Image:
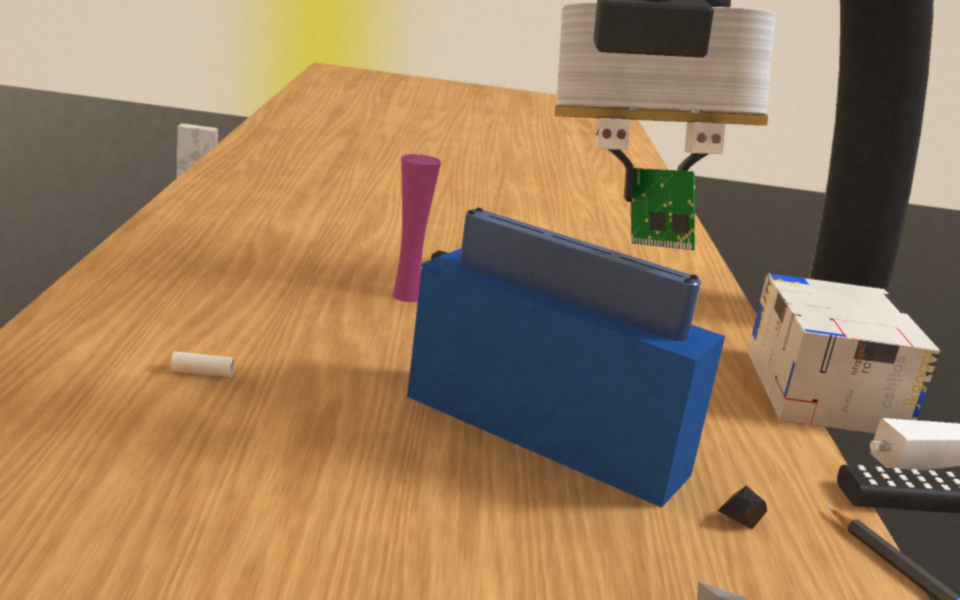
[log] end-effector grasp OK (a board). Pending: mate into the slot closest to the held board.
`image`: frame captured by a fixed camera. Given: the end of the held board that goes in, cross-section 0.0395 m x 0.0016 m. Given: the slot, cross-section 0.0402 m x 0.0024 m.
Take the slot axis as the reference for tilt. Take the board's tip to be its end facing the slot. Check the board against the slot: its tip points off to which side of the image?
Right
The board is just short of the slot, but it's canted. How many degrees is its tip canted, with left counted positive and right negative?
-12°
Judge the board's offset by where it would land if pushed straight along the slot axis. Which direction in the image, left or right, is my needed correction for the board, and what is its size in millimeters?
Left, 4 mm
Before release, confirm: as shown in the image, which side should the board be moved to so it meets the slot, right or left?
Left
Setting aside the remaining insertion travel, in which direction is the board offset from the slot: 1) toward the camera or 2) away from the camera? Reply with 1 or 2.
2
